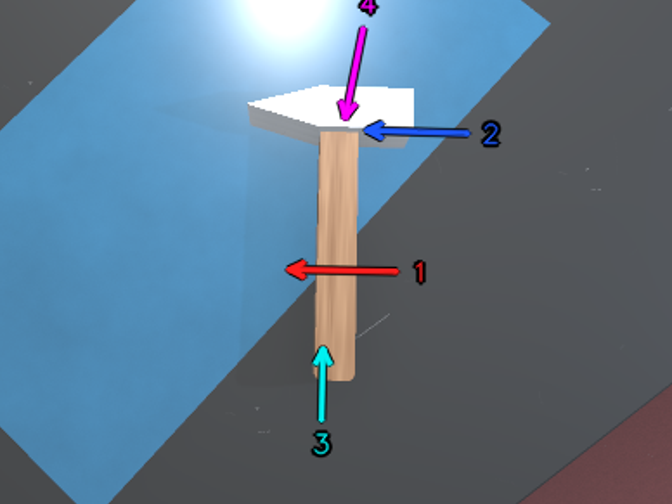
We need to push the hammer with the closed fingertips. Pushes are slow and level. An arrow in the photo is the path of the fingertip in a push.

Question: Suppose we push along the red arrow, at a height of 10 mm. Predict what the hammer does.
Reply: It slides, and turns clockwise by about 25° (seen from above).
